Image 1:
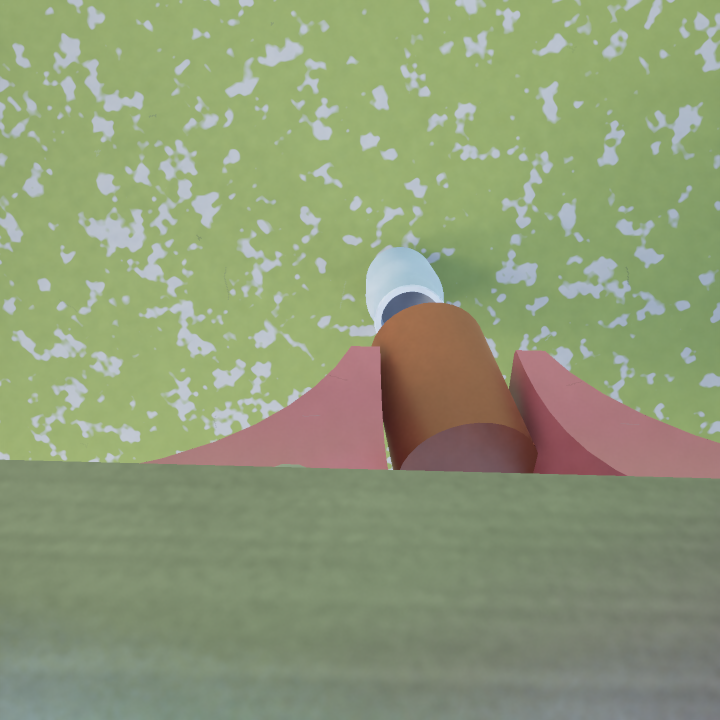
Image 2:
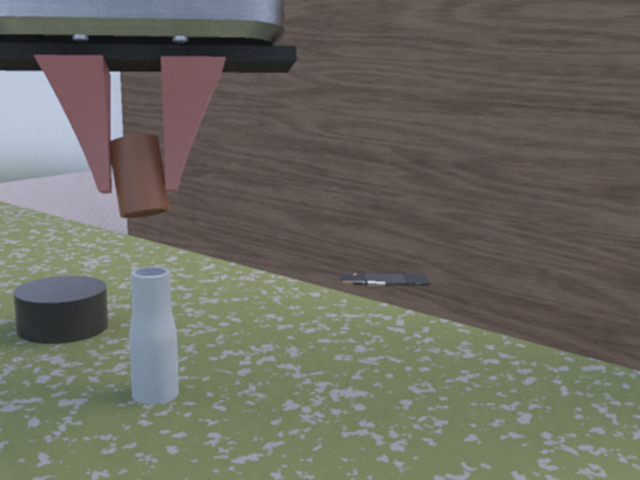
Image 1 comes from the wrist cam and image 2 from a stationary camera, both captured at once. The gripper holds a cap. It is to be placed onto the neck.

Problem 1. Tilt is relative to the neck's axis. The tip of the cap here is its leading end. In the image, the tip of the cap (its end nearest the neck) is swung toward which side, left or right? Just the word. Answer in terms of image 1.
left
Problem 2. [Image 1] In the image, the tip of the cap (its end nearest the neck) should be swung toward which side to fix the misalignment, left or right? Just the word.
right
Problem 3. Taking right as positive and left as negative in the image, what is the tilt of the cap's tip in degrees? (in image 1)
-6.9°
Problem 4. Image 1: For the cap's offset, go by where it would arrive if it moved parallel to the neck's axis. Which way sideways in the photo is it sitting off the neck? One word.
right
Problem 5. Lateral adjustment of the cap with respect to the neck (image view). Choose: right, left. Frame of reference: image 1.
Left
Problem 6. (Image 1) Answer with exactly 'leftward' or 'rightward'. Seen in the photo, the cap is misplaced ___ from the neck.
rightward
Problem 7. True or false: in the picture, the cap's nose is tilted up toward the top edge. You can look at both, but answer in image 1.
True
